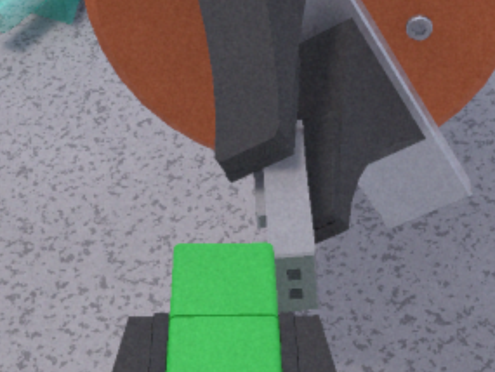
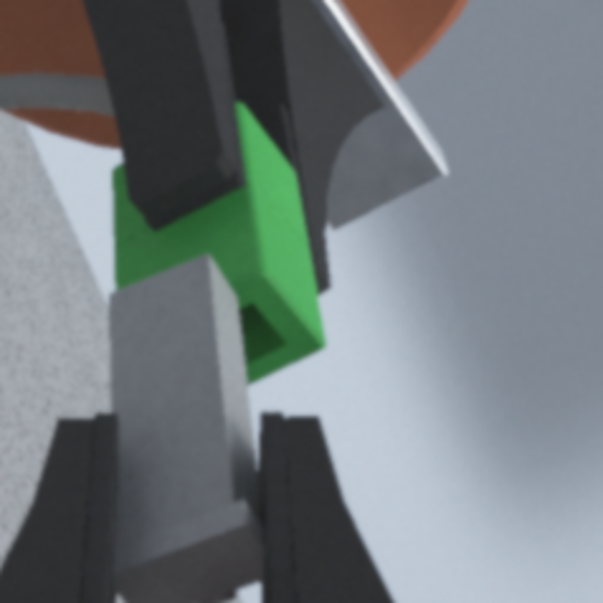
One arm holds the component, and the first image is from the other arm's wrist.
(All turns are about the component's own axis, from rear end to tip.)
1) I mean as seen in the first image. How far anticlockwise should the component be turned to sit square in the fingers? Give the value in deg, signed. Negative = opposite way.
26
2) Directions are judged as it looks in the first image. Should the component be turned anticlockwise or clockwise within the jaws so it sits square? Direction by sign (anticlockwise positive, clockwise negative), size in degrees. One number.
26
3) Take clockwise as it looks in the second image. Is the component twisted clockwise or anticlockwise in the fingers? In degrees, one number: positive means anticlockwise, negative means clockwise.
26
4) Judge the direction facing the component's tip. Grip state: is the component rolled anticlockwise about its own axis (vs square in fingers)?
No
